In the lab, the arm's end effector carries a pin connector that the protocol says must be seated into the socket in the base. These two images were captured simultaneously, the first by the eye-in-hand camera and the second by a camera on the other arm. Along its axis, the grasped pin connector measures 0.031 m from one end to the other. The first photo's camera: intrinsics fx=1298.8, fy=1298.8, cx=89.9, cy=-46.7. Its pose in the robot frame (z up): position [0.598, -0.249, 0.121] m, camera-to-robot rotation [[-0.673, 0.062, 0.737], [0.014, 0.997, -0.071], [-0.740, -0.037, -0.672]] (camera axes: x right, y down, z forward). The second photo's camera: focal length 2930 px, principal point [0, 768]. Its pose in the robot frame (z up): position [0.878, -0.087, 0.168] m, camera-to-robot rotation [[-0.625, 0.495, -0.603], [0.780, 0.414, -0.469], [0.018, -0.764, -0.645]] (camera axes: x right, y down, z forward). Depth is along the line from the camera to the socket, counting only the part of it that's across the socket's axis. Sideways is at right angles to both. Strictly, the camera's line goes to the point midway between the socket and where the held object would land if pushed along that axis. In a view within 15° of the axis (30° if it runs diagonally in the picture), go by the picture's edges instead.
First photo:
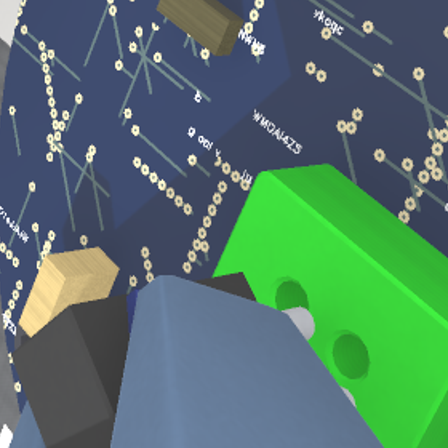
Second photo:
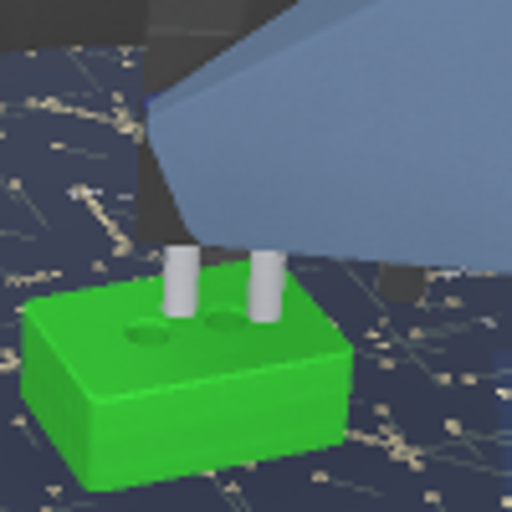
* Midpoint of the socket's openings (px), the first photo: [317, 329]
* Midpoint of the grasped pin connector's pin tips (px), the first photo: [321, 363]
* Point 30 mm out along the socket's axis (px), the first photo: [83, 388]
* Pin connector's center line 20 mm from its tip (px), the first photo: [172, 405]
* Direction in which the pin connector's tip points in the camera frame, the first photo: [0.74, 0.04, 0.67]
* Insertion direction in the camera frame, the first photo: [0.74, 0.04, 0.67]
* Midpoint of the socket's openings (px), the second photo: [187, 324]
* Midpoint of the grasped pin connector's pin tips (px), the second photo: [221, 312]
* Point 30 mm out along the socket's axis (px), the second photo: [207, 33]
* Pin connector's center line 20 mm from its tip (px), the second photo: [236, 121]
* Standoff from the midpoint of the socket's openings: 2 mm
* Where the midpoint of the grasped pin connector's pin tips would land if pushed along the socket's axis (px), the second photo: [220, 327]
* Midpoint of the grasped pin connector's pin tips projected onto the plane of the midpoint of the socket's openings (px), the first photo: [332, 360]

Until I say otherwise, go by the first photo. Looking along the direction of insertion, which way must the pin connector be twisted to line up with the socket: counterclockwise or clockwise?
counterclockwise

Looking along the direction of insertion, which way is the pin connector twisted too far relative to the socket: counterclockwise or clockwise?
clockwise

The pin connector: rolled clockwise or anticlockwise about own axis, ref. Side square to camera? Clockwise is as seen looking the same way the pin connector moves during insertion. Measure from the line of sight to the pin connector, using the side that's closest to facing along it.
Anticlockwise

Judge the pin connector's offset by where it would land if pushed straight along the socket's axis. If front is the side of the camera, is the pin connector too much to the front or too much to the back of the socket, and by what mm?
Too much to the front, 1 mm.

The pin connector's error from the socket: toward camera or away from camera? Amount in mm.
Toward camera, 1 mm.
